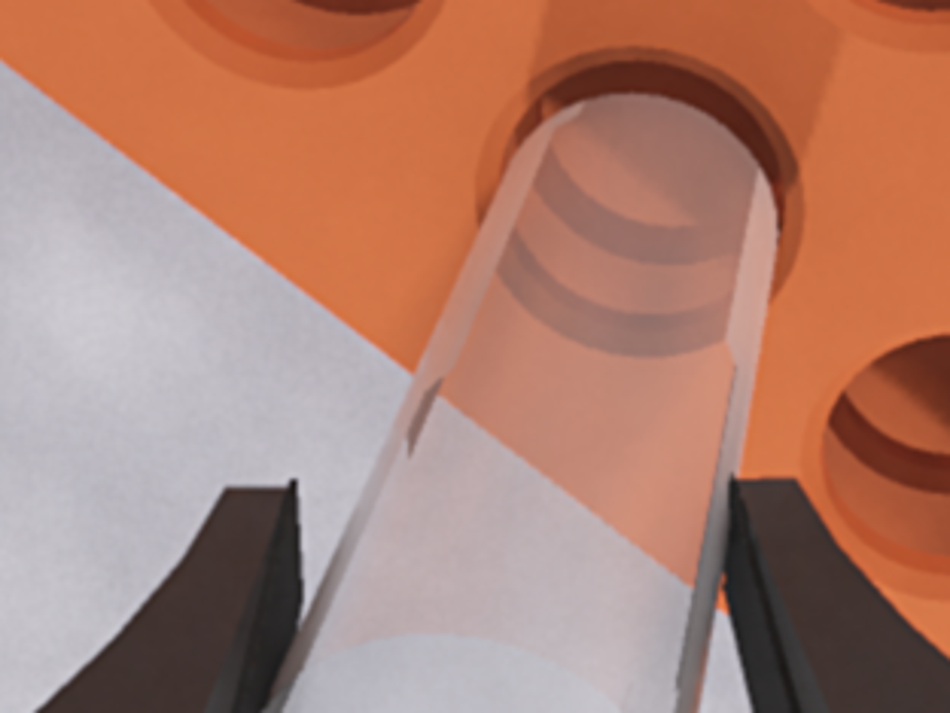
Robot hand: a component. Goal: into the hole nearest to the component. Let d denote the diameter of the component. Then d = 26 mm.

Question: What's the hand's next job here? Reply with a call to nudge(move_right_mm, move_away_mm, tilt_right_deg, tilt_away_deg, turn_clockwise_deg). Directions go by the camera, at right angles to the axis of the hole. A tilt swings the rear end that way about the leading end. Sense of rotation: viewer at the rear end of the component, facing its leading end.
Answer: nudge(-0.4, -0.3, 0, 0, 0)
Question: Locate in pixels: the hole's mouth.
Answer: (638, 207)
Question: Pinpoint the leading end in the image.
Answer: (637, 225)
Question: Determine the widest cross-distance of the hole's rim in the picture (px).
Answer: 291 px
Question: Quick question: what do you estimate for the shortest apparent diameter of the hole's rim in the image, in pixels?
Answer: 268 px
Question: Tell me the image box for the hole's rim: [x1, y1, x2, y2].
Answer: [495, 67, 783, 339]
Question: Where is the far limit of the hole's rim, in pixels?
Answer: (600, 332)
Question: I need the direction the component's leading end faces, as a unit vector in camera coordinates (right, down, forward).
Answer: [0.10, -0.51, 0.86]
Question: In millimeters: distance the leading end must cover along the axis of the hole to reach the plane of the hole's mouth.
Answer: 3.2 mm
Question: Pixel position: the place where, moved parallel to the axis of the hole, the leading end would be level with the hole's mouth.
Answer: (641, 211)
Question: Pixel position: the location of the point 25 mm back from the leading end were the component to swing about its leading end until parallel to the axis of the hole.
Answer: (602, 342)
